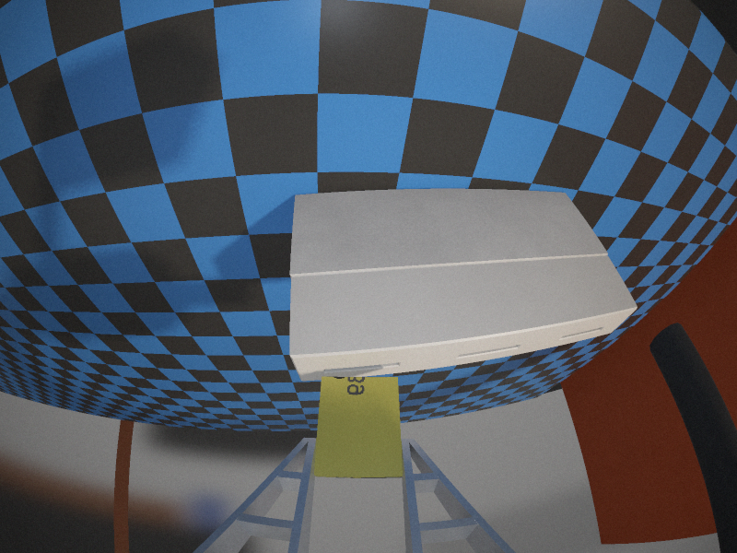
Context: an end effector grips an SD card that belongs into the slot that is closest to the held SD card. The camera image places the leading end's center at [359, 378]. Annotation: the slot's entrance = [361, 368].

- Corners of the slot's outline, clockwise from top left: [324, 369], [399, 363], [398, 366], [324, 372]
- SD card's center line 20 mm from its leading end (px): [358, 438]
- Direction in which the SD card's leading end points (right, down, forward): [0.00, -0.70, 0.71]
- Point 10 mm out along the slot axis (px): [365, 397]
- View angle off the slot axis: 68°
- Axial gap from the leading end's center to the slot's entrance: 3.9 mm
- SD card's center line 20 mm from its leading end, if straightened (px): [366, 439]
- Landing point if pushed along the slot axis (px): [358, 367]

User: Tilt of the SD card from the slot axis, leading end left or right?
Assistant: Right

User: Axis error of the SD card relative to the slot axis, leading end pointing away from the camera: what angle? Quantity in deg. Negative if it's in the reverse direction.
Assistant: 8

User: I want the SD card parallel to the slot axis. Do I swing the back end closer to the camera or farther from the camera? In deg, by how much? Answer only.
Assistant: 8° farther
